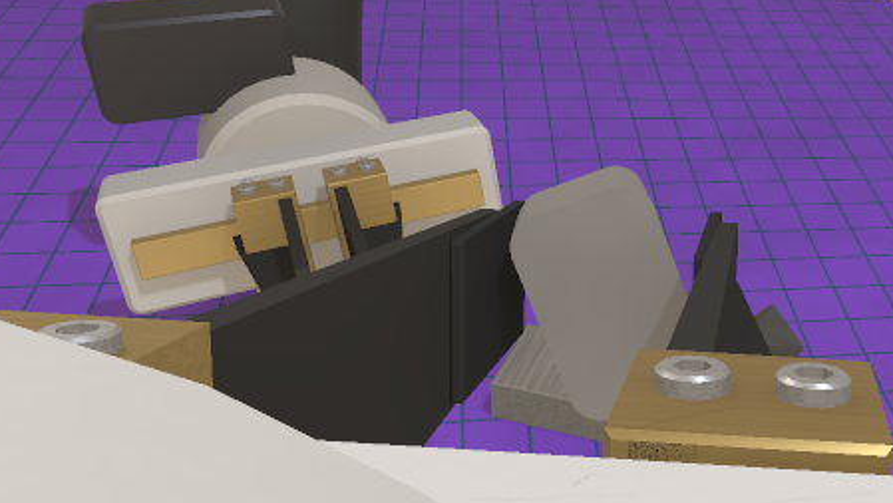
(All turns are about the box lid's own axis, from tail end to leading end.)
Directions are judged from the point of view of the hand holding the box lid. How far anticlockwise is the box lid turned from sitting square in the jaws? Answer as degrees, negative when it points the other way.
22
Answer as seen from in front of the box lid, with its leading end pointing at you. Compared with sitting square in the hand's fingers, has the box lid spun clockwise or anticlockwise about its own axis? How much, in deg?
clockwise, 22°
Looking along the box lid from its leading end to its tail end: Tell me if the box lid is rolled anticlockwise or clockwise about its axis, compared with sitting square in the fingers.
clockwise
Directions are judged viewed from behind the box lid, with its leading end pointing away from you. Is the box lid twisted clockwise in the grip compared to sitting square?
no
